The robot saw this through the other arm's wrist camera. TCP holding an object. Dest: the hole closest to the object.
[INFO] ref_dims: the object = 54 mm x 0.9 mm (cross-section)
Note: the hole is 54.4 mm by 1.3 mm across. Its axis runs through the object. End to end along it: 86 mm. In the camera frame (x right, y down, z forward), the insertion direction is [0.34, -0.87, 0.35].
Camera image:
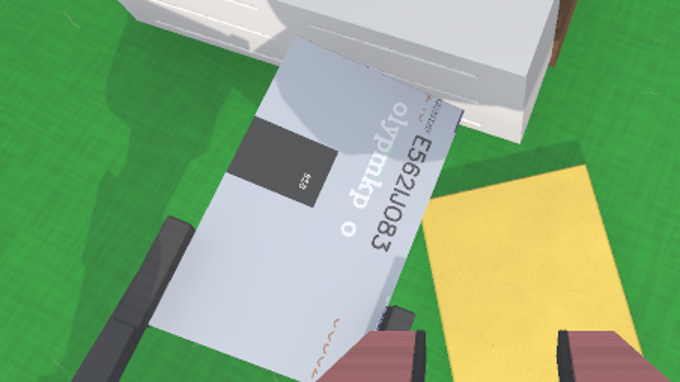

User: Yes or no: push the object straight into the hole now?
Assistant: No. Roll the object 18 degrees counterclockwise, as seen from its tail end. Move the object 1.5 mm to the near side. Then guide it straight in.
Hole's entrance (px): [390, 50]
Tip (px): [381, 73]
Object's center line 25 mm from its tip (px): [347, 148]
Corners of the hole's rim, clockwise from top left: [310, 24], [473, 74], [473, 76], [311, 26]
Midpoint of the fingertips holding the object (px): [294, 268]
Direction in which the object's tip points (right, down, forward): [0.34, -0.87, 0.35]
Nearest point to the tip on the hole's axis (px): [380, 71]
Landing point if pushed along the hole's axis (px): [391, 52]
